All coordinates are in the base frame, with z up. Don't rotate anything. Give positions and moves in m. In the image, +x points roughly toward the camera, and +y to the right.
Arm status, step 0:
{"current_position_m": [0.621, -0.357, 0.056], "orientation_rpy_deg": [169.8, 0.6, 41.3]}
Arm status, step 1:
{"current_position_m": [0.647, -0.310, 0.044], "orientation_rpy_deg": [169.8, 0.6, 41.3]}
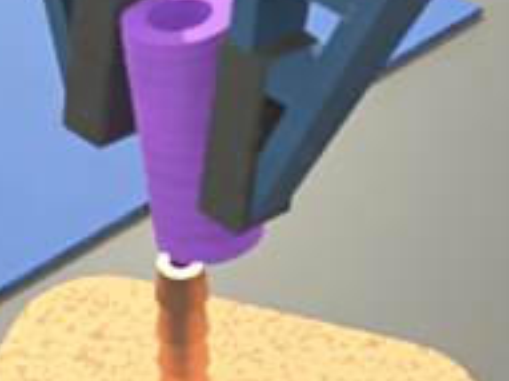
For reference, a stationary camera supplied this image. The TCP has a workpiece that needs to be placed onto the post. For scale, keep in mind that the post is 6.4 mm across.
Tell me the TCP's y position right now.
-0.310

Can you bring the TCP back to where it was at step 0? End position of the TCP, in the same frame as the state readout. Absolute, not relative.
[0.621, -0.357, 0.056]
